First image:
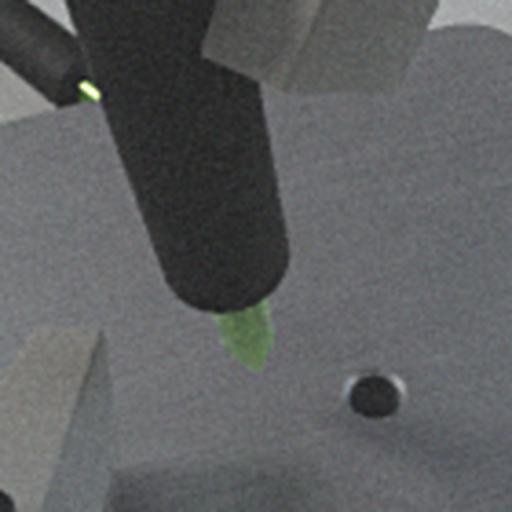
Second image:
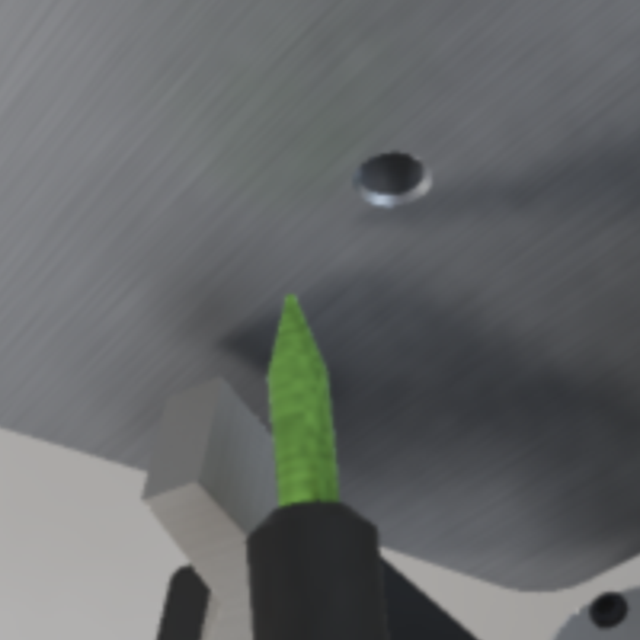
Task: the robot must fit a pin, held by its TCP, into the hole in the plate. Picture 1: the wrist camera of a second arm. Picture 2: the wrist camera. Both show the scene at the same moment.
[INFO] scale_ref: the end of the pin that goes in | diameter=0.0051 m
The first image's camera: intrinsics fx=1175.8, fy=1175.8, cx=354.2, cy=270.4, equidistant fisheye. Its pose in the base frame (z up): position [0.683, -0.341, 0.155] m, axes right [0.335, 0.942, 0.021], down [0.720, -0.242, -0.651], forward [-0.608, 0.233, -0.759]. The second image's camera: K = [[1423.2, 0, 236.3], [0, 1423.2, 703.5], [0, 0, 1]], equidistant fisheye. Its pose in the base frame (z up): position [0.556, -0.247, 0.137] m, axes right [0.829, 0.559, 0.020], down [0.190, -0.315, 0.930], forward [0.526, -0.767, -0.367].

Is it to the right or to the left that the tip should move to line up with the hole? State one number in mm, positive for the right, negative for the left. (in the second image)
9

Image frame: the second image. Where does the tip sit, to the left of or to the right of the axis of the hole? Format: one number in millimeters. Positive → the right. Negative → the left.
-9

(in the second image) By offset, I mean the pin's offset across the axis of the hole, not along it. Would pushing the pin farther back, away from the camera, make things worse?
Yes

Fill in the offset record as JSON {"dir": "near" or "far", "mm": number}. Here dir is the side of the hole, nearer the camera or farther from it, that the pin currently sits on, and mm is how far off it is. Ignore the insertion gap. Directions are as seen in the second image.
{"dir": "far", "mm": 7}

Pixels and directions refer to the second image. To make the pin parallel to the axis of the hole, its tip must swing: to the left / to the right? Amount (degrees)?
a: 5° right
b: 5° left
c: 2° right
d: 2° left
c

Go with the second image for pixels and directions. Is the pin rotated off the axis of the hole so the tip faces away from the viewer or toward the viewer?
Toward

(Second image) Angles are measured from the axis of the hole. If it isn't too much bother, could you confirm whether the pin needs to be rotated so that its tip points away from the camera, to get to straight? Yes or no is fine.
Yes
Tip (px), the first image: (257, 370)
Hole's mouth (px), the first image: (374, 393)
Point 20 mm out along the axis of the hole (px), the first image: (382, 269)
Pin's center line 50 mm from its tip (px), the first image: (164, 32)
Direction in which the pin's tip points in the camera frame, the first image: [0.05, 0.50, 0.86]
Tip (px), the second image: (290, 296)
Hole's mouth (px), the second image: (392, 179)
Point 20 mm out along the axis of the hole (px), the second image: (412, 370)
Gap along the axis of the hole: 6 mm
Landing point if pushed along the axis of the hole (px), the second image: (287, 242)
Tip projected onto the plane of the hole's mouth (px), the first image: (260, 405)
